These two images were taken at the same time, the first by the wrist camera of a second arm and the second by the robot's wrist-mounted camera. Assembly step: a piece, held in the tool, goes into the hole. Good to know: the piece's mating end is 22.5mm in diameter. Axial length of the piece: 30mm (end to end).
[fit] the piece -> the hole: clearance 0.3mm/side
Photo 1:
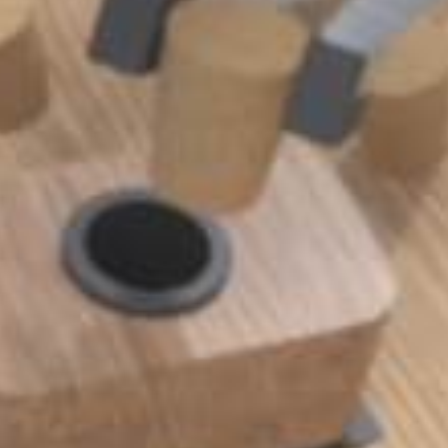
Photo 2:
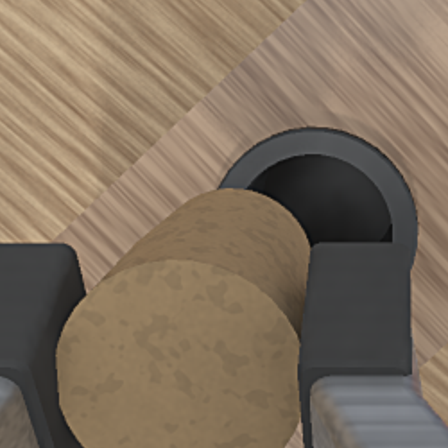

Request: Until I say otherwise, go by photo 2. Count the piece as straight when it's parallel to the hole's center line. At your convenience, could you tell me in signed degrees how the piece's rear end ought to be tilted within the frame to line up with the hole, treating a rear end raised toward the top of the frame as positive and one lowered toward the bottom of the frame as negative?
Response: +8°

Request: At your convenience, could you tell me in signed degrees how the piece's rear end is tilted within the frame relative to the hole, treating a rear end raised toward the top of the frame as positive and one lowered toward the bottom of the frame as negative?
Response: -8°

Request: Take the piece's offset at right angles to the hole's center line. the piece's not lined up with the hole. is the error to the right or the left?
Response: to the left

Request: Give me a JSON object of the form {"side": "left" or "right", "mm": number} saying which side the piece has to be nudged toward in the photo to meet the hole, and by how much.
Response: {"side": "right", "mm": 8}

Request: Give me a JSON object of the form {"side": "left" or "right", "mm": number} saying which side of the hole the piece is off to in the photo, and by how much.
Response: {"side": "left", "mm": 8}
